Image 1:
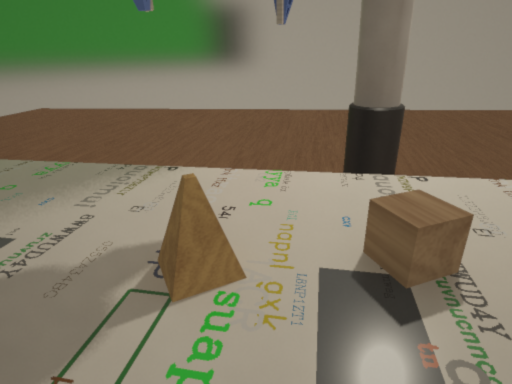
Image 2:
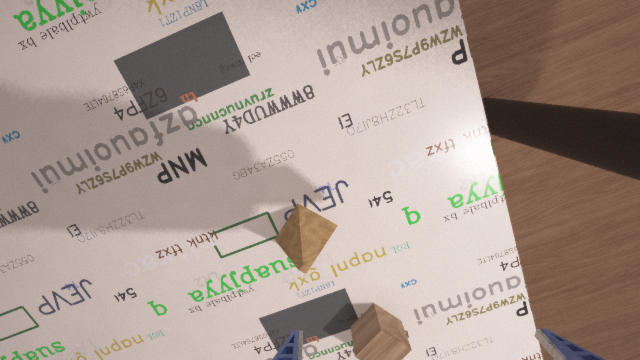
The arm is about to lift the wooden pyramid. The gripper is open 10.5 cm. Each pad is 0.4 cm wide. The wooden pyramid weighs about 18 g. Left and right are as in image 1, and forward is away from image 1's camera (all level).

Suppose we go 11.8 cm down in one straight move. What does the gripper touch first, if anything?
The wooden pyramid
